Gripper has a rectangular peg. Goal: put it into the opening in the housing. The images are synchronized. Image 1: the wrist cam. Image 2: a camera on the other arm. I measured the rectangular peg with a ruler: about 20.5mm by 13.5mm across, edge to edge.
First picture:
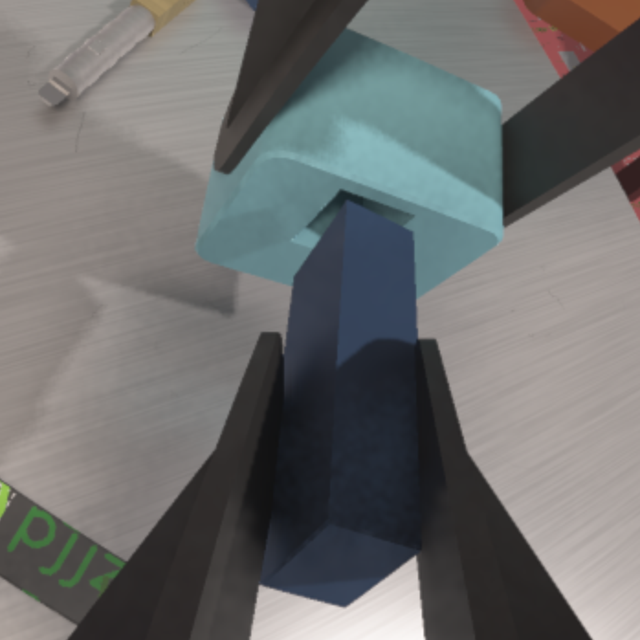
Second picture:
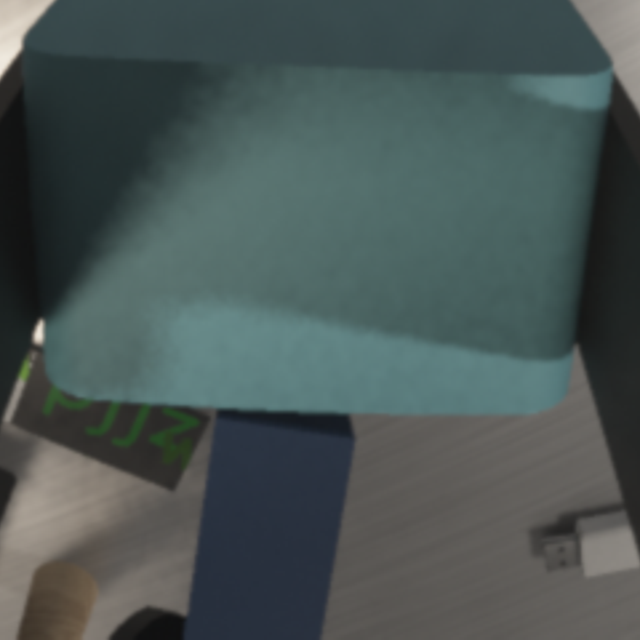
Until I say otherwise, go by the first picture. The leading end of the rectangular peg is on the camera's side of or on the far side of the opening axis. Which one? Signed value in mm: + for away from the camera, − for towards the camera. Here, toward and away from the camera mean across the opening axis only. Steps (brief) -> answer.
The first picture: tip at (352, 253), opening at (350, 228)
The second picture: tip at (285, 397), opening at (291, 328)
Let g be the gap along the axis, d the offset away from the first picture's camera, and s the offset to the right in the first picture
s ≈ 0.8 mm
In the first picture it looks 4.4 mm out along the axis: 0.86 g + 0.51 d = 4.4
In the second picture it looks 7.3 mm out along the axis: 0.85 g - 0.48 d + 0.23 s = 7.3
Solving: g = 6.8 mm, d = -2.8 mm
Answer: -2.8
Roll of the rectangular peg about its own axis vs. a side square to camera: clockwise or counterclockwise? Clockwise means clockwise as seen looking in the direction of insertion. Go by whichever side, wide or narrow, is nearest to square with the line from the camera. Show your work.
Across its tip, its midline runs from (321, 239) to (382, 266)
Square to the camera, that would run from (317, 251) to (386, 255)
So it's rolled about 27° clockwise
Answer: Clockwise
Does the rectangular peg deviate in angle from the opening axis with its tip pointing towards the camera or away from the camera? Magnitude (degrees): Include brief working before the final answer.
If it were straight, the rectangular peg would be seen about 61° from end-on
It's seen about 39° from end-on
Its back end leans 61 - 39 = 22° towards the camera, so its tip points away from the camera
Answer: Away, 22°
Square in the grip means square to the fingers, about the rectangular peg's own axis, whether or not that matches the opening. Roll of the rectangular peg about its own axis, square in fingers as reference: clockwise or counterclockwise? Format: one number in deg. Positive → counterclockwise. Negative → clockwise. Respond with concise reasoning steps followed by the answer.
Across its tip, its midline runs from (321, 239) to (382, 266)
Square in the fingers, that would run from (317, 251) to (386, 254)
So it's rolled about 28° clockwise
Answer: -28
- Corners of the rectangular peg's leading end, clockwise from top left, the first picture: (348, 200), (410, 230), (355, 300), (296, 274)
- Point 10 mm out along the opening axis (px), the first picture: (345, 275)
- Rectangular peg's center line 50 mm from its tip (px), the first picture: (341, 483)
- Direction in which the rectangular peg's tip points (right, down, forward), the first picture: [-0.02, -0.70, 0.72]
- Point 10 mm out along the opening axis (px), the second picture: (290, 405)
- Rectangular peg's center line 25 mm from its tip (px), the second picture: (251, 609)
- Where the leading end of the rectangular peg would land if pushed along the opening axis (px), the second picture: (286, 343)
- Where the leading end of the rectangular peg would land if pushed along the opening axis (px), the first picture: (355, 221)
